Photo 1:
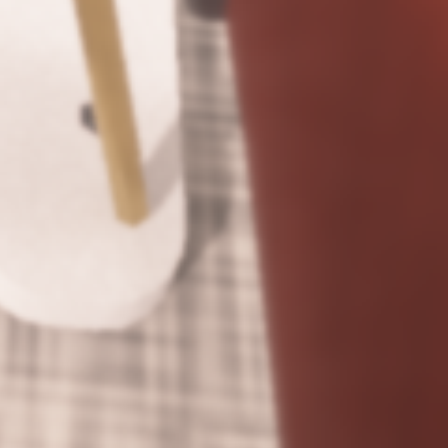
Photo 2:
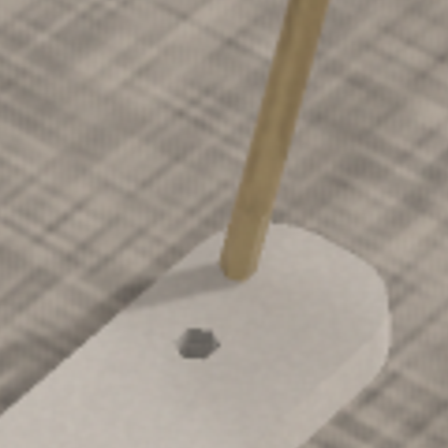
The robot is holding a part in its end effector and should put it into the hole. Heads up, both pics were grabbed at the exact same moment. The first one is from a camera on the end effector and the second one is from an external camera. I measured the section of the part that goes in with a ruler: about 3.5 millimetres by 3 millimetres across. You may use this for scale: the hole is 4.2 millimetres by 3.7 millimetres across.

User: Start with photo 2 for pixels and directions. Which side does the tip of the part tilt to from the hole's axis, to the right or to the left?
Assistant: left
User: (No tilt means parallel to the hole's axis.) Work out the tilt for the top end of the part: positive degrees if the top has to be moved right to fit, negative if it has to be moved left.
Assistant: -11°
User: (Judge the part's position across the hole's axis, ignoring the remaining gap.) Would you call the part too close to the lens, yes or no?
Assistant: No
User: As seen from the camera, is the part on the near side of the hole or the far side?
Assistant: far
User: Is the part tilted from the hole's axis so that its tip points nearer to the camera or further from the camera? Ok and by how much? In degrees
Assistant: further, 10 degrees
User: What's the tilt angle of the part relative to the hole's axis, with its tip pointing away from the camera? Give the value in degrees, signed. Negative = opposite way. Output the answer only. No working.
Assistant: 10
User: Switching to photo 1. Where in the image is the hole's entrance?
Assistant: (99, 117)
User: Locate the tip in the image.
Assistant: (132, 210)
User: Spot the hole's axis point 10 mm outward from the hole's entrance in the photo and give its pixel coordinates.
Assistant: (114, 59)
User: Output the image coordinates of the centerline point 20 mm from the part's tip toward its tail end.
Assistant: (110, 90)
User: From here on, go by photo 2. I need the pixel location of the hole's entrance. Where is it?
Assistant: (196, 343)
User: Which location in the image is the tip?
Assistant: (236, 268)
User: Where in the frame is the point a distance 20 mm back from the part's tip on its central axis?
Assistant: (273, 131)
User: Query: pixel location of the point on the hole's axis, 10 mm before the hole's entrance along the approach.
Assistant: (192, 261)
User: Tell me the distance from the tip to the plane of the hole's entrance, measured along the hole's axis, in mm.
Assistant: 0.5 mm
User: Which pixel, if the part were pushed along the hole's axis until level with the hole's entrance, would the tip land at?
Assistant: (237, 272)
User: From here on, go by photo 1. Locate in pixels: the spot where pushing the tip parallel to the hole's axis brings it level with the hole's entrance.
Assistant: (131, 213)
